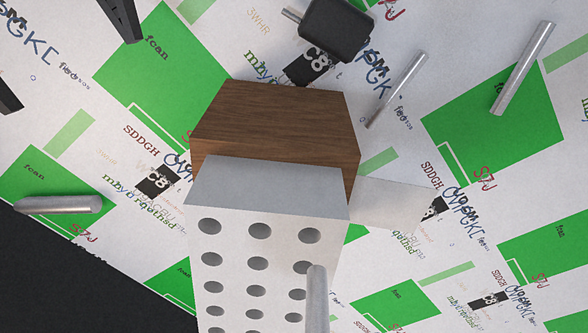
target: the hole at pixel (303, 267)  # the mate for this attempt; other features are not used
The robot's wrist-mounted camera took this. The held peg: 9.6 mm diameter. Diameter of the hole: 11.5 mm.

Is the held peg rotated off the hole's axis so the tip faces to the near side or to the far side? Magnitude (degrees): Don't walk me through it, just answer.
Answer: 9 degrees to the far side
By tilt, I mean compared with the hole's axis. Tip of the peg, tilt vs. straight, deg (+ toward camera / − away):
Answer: -9°
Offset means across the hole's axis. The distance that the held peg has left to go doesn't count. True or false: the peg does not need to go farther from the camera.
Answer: False
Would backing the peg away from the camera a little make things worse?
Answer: No
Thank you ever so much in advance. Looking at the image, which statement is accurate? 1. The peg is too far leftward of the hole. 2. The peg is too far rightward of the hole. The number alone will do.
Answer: 2
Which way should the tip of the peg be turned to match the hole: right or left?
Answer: Left
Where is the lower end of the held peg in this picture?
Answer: (316, 272)
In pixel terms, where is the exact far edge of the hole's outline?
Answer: (303, 274)
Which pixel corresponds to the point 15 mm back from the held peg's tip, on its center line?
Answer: (317, 298)
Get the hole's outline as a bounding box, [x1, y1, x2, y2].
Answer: [292, 260, 314, 274]
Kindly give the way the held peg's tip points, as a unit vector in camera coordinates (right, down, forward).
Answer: [0.06, -0.42, 0.91]
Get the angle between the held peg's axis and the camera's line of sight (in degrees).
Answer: 44
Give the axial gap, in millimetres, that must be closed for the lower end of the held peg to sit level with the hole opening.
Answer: 14.4 mm
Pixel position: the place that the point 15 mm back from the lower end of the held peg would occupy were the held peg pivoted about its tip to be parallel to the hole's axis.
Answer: (318, 302)
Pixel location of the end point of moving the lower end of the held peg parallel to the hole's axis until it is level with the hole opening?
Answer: (315, 248)
